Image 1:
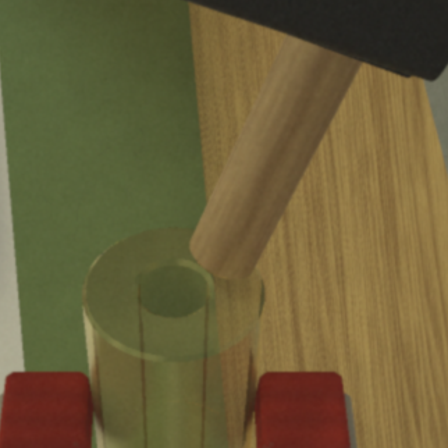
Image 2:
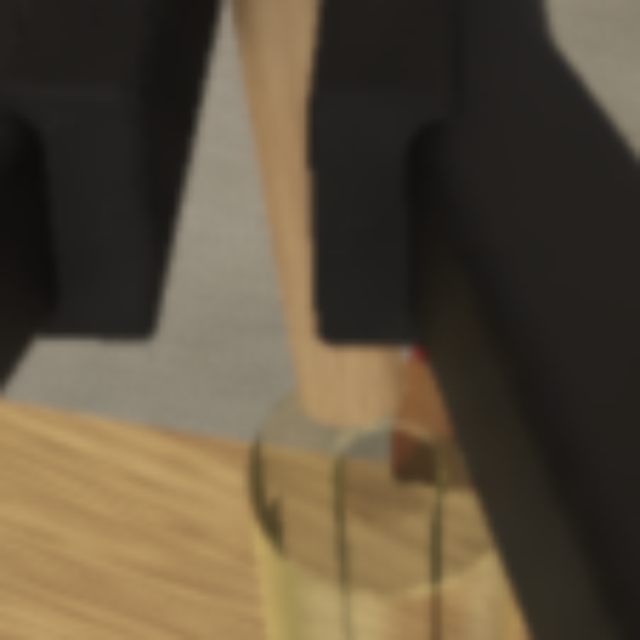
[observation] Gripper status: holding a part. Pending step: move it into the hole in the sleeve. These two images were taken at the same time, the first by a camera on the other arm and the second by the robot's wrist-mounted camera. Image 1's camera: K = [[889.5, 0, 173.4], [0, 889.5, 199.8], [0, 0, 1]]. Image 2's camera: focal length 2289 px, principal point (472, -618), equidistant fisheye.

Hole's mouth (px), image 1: (173, 287)
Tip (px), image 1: (219, 259)
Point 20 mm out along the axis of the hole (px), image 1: (172, 128)
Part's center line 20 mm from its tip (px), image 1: (301, 94)
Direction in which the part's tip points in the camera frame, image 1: [-0.34, 0.78, 0.52]
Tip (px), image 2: (354, 398)
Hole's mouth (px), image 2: (387, 472)
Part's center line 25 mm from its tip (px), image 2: (304, 91)
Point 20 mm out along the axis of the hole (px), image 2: (383, 320)
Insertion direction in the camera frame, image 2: [-0.02, 0.81, 0.58]
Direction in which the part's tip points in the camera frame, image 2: [0.10, 0.96, 0.26]
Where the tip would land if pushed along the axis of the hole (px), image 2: (355, 410)
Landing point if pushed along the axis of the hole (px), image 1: (219, 270)
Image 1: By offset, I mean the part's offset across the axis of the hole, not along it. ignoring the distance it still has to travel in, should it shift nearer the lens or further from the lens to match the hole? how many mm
nearer the lens, 2.5 mm
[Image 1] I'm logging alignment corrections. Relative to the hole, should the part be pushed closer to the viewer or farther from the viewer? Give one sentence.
It should be pushed closer to the viewer.
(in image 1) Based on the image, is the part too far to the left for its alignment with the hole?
No
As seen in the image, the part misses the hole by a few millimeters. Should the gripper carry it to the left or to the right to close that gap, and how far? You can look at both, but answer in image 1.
To the left, 4.7 mm
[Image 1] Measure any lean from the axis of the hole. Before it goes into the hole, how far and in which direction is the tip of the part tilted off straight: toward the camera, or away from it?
8° toward the camera
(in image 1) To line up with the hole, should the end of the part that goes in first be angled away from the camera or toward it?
away
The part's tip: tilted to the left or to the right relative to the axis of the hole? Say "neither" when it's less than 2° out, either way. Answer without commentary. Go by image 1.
Left
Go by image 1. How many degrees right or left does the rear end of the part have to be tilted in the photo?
20° left.
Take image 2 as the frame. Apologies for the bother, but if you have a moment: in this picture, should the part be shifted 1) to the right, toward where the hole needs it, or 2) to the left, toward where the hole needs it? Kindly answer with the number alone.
1
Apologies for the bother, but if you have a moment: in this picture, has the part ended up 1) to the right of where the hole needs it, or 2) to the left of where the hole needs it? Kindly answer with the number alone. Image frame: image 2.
2
